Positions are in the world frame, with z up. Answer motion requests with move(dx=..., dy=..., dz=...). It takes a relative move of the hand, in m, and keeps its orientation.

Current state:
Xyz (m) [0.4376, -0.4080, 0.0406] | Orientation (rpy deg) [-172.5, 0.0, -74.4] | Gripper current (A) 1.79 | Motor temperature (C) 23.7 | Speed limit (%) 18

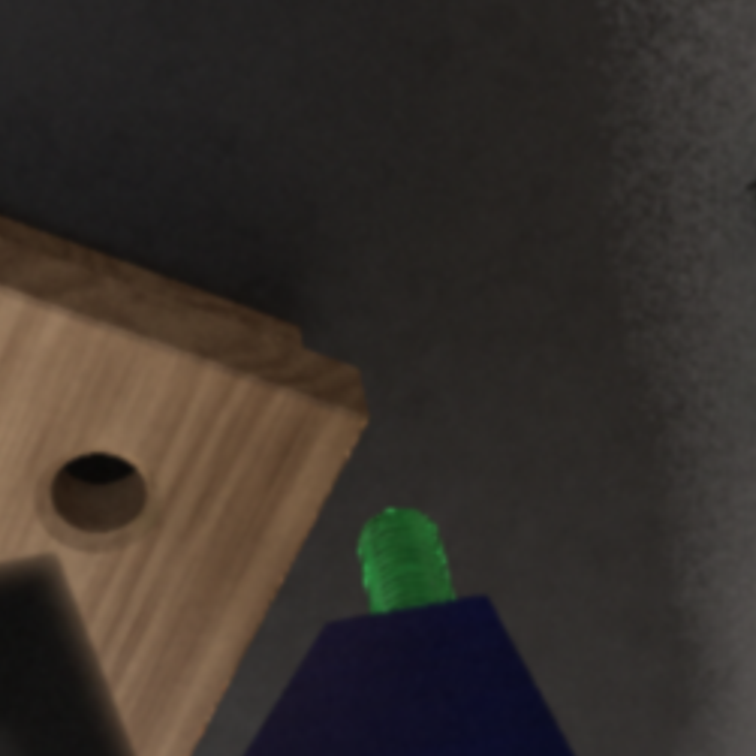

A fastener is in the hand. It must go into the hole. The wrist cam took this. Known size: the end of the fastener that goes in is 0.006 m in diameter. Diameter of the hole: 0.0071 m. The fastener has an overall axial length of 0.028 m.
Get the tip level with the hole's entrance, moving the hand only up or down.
move(dx=0.0000, dy=0.0000, dz=-0.0066)
